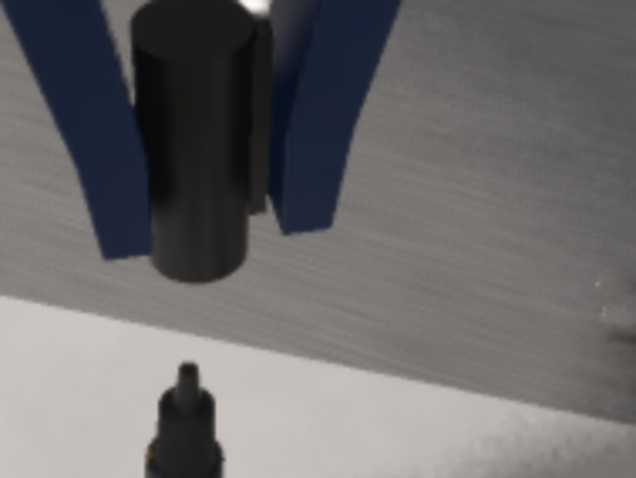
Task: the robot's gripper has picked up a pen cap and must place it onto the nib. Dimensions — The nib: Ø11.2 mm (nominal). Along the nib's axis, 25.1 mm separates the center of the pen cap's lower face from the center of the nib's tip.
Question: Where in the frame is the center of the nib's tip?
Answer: (188, 368)
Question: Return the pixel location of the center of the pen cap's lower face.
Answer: (197, 248)
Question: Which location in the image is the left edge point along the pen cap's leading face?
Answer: (146, 248)
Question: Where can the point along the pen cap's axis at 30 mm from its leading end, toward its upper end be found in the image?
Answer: (192, 80)
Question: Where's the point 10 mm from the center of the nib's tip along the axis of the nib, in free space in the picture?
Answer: (190, 328)
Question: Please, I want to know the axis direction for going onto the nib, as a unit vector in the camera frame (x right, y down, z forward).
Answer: [0.00, 0.61, 0.79]
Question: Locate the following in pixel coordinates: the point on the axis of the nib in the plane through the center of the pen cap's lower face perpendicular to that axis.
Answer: (193, 260)
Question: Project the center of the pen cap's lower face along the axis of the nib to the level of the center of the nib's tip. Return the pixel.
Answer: (192, 357)
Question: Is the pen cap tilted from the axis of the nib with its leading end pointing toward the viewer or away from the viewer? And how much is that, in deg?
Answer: 0°
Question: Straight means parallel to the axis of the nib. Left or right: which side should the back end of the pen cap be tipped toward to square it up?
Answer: Right
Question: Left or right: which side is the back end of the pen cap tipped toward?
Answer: Left
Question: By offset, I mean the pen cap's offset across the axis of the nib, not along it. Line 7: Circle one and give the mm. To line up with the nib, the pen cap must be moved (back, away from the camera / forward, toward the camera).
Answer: Forward, toward the camera, 2.5 mm
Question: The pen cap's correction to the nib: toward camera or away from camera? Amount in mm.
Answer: Toward camera, 2.5 mm.
